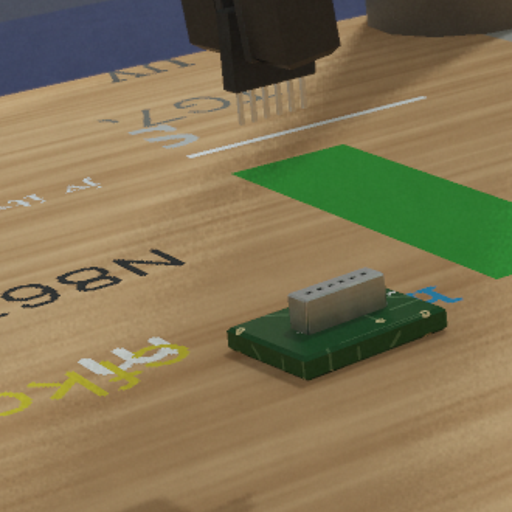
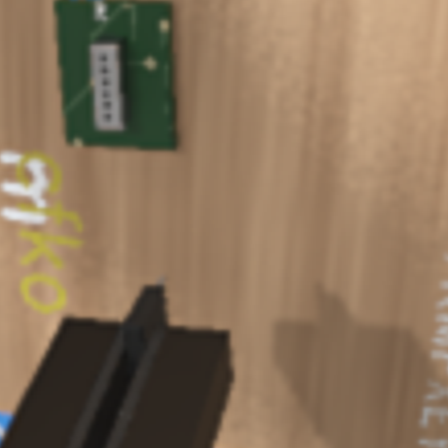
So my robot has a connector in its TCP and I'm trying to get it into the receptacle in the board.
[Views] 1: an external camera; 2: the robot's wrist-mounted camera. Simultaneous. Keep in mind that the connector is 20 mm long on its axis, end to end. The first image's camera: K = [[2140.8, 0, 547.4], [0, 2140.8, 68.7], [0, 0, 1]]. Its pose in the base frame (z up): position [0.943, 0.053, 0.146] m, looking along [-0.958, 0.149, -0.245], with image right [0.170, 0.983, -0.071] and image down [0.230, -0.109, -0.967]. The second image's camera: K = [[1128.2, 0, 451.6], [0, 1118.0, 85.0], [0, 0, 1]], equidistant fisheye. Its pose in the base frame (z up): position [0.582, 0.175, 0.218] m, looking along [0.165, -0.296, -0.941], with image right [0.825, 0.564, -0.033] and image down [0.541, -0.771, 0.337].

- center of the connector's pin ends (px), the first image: (273, 116)
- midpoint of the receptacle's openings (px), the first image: (336, 282)
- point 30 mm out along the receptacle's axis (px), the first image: (320, 129)
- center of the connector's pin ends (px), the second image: (167, 307)
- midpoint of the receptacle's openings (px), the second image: (105, 88)
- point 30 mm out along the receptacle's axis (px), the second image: (54, 144)
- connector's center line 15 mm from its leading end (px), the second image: (144, 353)
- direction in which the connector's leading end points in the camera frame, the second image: [0.03, -0.33, 0.94]
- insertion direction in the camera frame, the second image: [0.03, -0.34, 0.94]
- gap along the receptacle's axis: 42.0 mm
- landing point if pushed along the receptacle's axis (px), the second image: (218, 205)
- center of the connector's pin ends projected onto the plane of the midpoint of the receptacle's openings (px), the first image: (298, 351)
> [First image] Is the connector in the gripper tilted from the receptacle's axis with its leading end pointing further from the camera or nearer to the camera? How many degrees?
0 degrees
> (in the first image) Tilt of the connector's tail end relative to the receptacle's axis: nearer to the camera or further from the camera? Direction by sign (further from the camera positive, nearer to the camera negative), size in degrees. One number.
0
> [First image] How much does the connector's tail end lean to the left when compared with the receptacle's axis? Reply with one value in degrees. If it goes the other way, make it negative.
-1
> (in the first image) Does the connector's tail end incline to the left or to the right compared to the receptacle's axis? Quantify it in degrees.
right, 1 degree
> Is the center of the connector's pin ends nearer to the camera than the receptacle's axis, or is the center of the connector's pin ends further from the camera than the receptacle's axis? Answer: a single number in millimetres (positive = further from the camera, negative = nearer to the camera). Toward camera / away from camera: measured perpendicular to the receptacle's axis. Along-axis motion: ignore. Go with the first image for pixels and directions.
-33.0
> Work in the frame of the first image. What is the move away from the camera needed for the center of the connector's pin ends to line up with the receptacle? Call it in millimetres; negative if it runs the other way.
33.0
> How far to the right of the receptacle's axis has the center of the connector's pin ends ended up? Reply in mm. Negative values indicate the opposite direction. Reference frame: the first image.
-7.9
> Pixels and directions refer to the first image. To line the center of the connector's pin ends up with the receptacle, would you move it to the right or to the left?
right
